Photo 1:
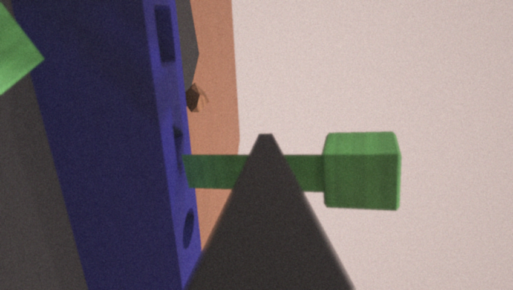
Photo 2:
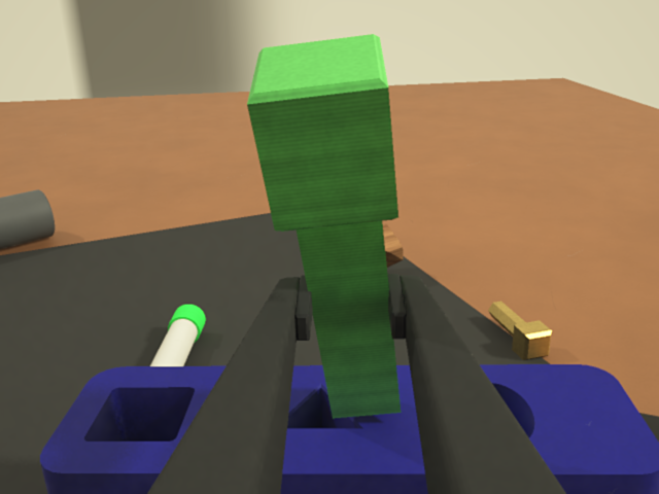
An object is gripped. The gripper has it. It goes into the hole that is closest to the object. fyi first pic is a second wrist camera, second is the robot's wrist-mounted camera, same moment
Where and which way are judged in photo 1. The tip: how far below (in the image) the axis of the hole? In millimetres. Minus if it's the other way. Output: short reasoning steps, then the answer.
Tip at [190, 166], hole at [178, 142]
Gap along the axis ≈ 3.4 mm
Pushed straight in, it lands at [181, 167]
Its miss has a component of 24.8 px down in the image
Scale that way ≈ 2.63 px/mm
Offset = 24.8 / 2.63 = 9.4 mm
=> 9.4

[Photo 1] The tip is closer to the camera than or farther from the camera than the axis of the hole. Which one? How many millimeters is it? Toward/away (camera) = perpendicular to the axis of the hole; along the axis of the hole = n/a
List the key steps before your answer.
Photo 1: tip at [190, 166], hole at [178, 142]
Photo 2: tip at [365, 399], hole at [318, 412]
Let g be the gap along the axis, d the offset away from photo 1's camera, and s the offset downward in photo 1
s ≈ 9.4 mm
In photo 1 it looks 4.1 mm out along the axis: 0.97 g + 0.25 d - 0.01 s = 4.1
In photo 2 it looks 10.0 mm across the axis (right is positive): 0.45 d + 0.89 s = 10.0
Solving: g = 3.4 mm, d = 3.6 mm
=> farther, 3.6 mm

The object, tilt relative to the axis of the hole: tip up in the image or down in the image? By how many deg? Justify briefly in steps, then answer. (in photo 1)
Tip at [190, 166]
50 mm back along its center line: [321, 168]
If it were straight, that would be at [320, 164]
The difference has a component of 2.3 px down in the image
At about 2.78 px/mm, that's 2.3 / 2.78 = 0.8 mm
Its back end leans asin(0.8 / 50) = 1° that way, so its tip points up in the image
=> up, 1°

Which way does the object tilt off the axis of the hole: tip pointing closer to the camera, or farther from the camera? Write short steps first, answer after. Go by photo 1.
If it were straight, the object would be seen about 77° from end-on
It's seen about 61° from end-on
Its back end leans 77 - 61 = 16° closer to the camera, so its tip points farther from the camera
=> farther
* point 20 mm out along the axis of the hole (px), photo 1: [231, 141]
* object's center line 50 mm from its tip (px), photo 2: [337, 201]
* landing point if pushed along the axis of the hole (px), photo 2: [366, 413]

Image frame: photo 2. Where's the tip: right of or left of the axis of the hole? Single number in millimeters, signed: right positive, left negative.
10.0
